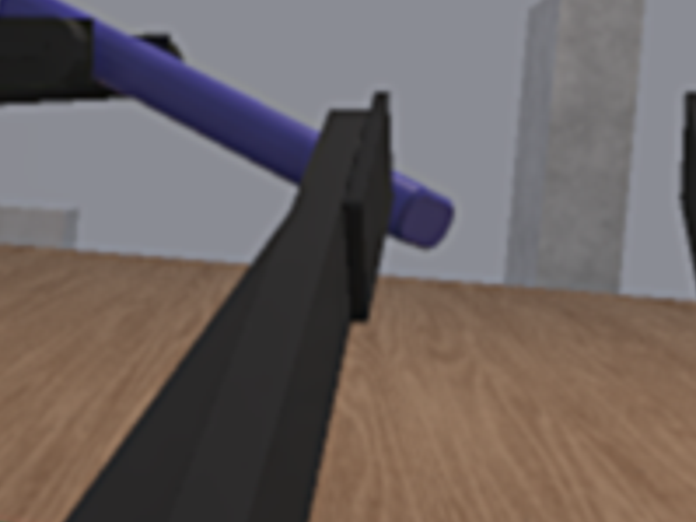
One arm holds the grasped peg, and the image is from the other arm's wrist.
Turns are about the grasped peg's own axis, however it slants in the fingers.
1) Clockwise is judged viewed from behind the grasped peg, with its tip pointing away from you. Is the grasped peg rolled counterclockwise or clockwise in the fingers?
Counterclockwise

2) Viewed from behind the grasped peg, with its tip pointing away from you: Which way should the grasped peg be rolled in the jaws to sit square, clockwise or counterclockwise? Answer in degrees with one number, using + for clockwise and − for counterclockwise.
9

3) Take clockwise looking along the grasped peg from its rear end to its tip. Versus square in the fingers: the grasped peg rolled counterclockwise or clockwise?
Counterclockwise

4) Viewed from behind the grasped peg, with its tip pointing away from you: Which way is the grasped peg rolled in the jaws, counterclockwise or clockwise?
Counterclockwise
